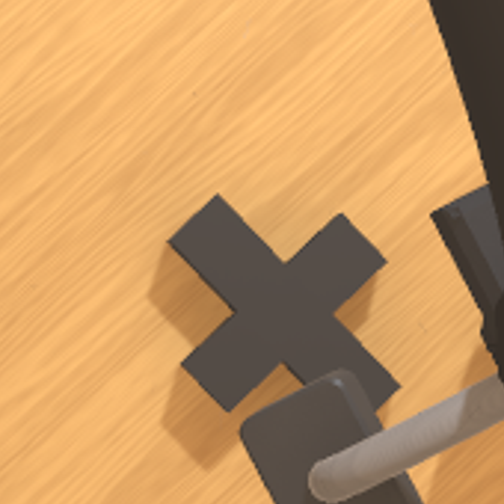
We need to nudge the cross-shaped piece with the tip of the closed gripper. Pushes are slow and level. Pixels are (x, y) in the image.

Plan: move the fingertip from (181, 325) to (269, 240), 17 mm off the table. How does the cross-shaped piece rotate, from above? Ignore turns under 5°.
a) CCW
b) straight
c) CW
c
